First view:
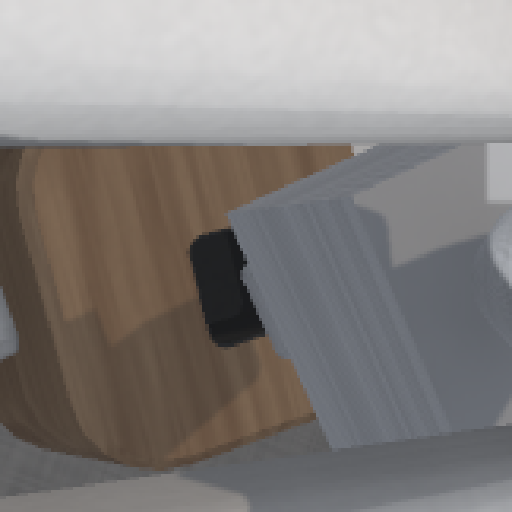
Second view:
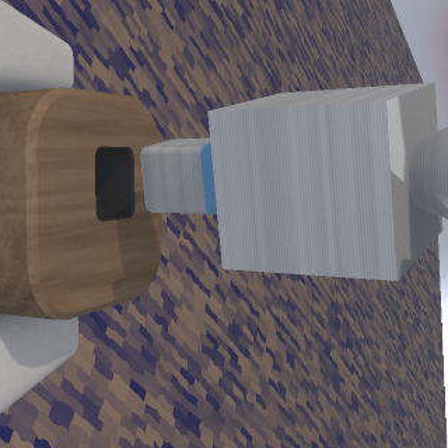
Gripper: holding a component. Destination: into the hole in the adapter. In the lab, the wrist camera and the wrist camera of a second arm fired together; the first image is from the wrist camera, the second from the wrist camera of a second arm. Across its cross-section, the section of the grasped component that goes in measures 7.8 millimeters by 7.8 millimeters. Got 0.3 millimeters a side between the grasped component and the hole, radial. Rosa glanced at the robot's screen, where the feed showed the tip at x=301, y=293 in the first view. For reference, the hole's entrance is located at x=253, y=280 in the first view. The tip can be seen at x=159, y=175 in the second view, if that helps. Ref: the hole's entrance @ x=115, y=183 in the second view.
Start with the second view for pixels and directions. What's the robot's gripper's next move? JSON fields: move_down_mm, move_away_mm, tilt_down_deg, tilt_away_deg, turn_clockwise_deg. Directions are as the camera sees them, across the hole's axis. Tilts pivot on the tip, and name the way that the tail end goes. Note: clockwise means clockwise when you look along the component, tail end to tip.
{"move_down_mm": 1.0, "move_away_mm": -1.3, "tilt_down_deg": 0, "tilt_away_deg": 2, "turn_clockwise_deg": 9}
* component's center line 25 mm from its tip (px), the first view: x=476, y=284
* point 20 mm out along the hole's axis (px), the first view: x=383, y=282
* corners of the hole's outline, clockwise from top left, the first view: x=188, y=241, x=290, y=214, x=315, y=316, x=216, y=348
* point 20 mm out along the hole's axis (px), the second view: x=270, y=182
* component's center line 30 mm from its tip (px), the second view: x=418, y=173
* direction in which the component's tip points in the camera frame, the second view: [-0.83, 0.01, 0.56]
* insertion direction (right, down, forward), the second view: [-0.85, 0.01, 0.52]
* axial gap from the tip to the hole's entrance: 5 mm
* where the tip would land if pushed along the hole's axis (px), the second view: x=121, y=175
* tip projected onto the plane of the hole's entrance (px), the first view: x=269, y=292
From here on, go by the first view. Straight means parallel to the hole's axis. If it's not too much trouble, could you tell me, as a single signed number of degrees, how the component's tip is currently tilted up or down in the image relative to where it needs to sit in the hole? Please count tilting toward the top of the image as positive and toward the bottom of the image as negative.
-2°
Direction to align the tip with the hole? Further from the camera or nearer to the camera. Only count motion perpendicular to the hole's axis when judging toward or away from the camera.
nearer
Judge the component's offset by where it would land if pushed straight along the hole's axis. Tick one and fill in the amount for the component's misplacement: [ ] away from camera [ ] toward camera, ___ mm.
Away from camera, 1 mm
